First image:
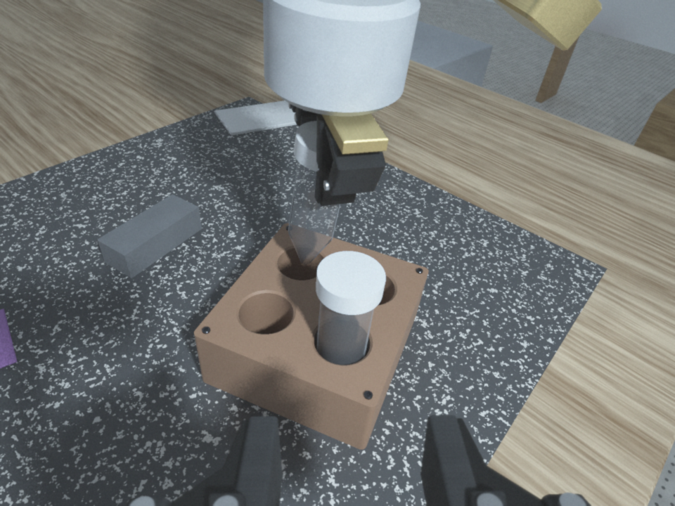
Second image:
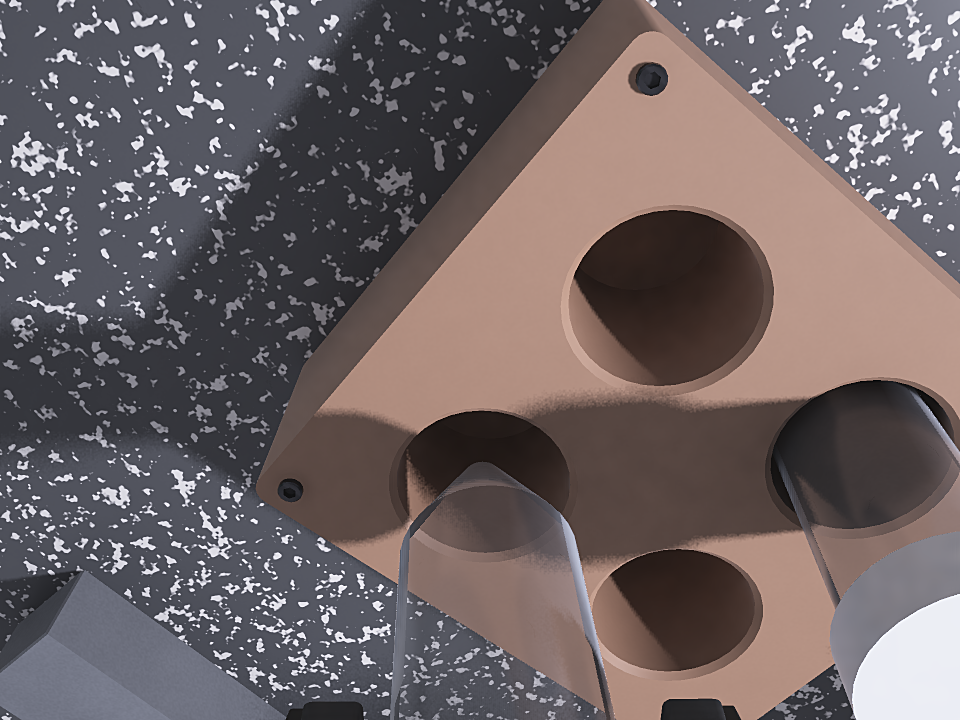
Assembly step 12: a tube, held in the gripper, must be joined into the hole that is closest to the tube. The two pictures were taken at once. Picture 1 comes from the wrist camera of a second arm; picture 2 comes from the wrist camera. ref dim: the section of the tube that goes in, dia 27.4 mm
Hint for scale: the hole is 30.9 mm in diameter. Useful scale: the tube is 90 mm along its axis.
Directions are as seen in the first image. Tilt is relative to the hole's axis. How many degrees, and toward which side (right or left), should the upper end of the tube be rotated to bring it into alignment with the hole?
5° to the left

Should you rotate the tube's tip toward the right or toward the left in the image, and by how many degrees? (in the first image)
Toward the right, 5°

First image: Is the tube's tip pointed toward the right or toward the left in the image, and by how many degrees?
Toward the left, 5°

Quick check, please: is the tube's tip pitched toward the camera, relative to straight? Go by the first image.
No

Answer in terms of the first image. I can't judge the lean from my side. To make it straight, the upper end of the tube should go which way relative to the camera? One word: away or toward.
away

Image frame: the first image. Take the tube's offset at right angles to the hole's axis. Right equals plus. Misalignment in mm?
2 mm

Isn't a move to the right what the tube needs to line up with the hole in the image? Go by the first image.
No

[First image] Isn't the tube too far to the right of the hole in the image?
Yes

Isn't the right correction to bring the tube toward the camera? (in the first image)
Yes
